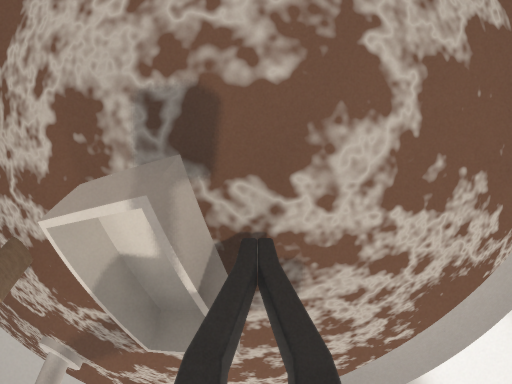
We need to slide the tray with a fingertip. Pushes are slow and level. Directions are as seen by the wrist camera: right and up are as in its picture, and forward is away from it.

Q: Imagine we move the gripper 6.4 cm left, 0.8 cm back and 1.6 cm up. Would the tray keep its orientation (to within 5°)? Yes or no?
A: No

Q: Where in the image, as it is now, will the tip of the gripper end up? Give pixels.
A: (132, 221)

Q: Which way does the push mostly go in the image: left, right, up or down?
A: left

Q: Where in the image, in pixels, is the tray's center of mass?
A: (157, 272)

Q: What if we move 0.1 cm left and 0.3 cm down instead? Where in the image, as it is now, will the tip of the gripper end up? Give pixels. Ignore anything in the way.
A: (255, 256)

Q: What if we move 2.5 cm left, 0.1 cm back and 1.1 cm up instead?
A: (207, 231)

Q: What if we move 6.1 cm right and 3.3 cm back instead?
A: (401, 263)

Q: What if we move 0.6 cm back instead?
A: (257, 255)
